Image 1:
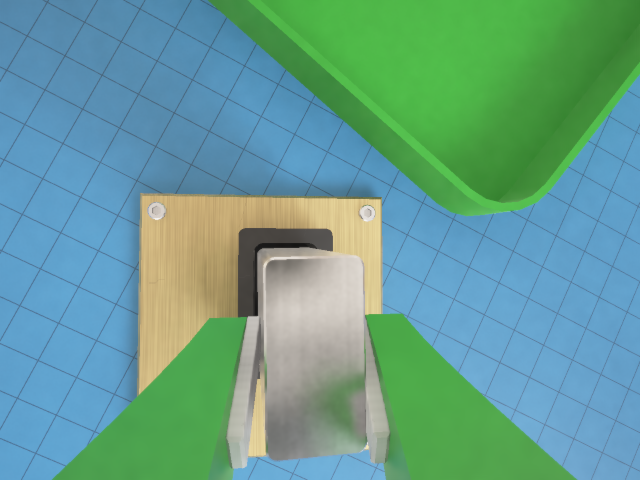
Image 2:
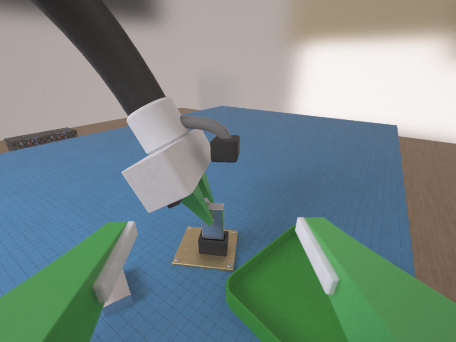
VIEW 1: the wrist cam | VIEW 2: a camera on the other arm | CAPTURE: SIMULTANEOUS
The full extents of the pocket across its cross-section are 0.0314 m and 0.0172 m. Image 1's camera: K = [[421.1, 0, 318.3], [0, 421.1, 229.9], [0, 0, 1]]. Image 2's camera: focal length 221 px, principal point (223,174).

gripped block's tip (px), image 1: (286,304)
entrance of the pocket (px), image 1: (286,302)
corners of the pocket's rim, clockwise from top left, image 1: (253,242), (318,242), (318,361), (252,364)
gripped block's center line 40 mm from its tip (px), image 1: (307,341)
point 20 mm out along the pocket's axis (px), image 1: (290,315)
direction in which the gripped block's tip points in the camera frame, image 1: [-0.16, 0.02, 0.99]
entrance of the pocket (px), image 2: (213,235)
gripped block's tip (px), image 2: (213,235)
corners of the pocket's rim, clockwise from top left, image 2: (203,230), (225,232), (224,241), (201,239)
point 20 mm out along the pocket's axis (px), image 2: (213,224)
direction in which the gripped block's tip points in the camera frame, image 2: [0.01, 0.89, 0.46]
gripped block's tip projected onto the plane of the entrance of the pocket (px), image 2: (213,236)
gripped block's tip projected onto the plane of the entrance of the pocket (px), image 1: (286,303)
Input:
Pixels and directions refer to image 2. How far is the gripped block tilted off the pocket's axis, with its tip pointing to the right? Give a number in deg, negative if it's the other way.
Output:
1
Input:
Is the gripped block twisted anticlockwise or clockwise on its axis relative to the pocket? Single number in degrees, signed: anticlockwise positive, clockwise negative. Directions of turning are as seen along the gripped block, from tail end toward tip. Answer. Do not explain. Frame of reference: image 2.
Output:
1
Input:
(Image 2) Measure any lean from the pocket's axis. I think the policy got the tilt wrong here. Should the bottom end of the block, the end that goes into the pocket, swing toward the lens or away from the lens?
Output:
toward
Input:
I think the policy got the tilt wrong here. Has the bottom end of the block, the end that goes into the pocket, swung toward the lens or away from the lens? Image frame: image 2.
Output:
away
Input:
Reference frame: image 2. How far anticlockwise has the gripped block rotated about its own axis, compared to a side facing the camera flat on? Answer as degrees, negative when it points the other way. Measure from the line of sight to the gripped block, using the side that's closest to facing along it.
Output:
-11
